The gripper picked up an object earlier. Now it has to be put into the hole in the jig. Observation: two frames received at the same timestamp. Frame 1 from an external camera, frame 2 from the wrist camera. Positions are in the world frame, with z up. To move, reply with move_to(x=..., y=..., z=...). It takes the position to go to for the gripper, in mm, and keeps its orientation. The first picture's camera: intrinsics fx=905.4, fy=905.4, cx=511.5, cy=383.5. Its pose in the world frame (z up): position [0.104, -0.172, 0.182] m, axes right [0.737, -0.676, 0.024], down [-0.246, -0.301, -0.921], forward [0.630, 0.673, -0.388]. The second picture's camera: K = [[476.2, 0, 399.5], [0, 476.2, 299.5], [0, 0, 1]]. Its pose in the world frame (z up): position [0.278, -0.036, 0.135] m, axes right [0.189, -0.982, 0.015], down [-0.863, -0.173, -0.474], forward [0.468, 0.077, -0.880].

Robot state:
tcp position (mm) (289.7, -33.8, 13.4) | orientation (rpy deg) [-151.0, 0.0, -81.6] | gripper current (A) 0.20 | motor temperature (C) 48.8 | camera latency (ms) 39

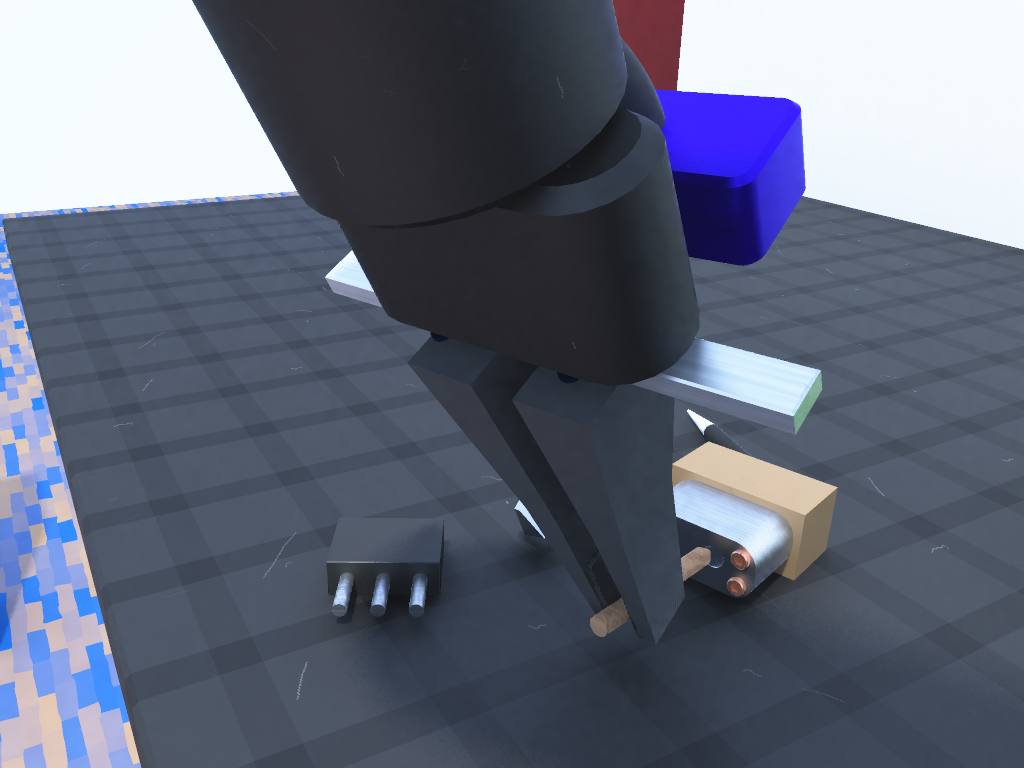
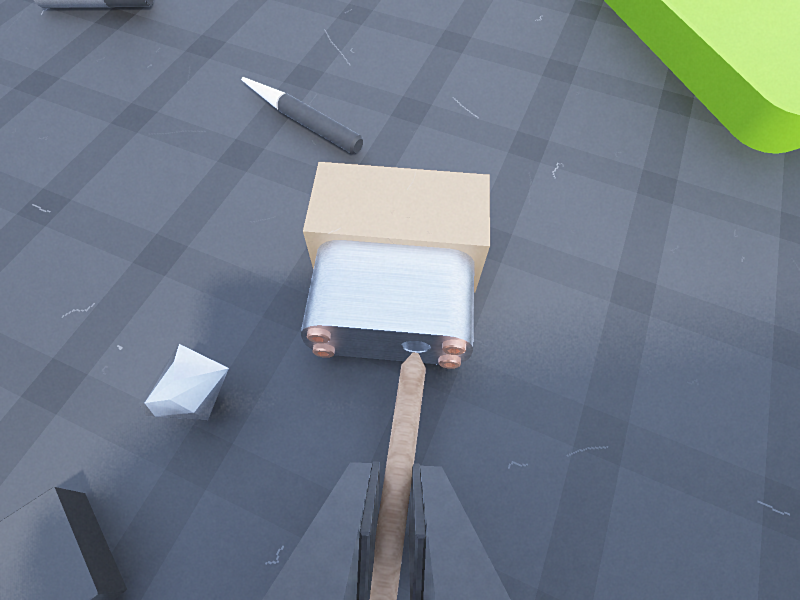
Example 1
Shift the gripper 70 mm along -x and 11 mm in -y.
move_to(x=219.7, y=-44.8, z=13.4)

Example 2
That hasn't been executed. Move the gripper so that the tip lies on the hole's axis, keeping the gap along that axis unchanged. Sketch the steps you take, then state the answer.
Now at (289.7, -33.8, 13.4)
Move by (0.0, 0.0, -3.5)
x: 289.7 + 0.0 = 289.7
y: -33.8 + 0.0 = -33.8
z: 13.4 - 3.5 = 9.9
=> move_to(x=289.7, y=-33.8, z=9.9)

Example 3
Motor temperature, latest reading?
48.8 C
